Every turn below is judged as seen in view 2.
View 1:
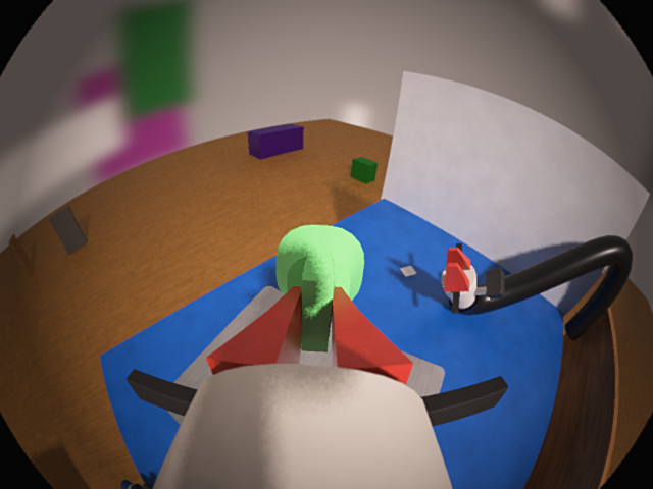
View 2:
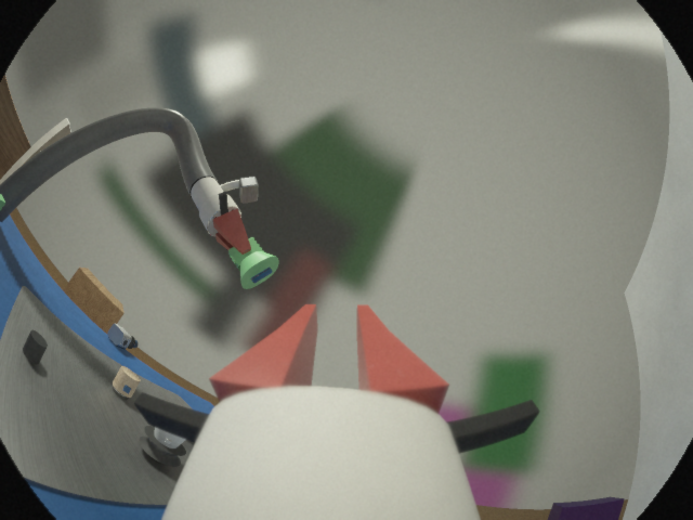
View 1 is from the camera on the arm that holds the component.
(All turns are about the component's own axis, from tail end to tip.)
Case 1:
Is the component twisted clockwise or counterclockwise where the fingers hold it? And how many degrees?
Counterclockwise, 4°
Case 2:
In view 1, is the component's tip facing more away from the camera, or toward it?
Away
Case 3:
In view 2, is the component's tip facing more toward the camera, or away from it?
Toward
